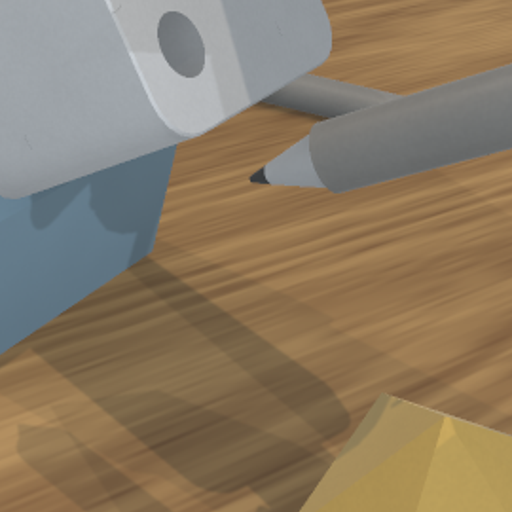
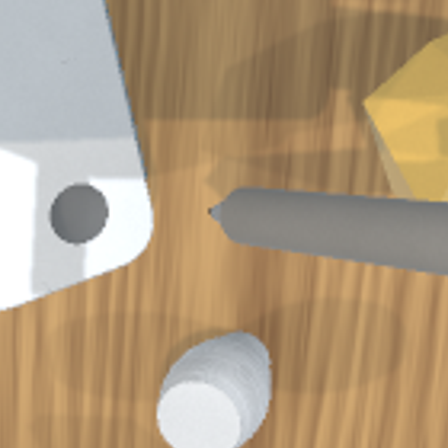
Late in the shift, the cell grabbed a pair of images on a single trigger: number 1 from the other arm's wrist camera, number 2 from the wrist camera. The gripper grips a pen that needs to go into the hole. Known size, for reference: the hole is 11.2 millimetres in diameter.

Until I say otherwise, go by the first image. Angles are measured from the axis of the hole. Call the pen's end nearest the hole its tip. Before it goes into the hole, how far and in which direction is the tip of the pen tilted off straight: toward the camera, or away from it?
5° toward the camera
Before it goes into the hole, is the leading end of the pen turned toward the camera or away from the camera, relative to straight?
toward
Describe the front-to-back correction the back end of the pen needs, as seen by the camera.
Leaning toward the camera
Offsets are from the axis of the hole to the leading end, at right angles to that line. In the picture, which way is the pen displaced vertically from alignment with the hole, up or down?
Down
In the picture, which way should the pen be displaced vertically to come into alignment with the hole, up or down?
Up
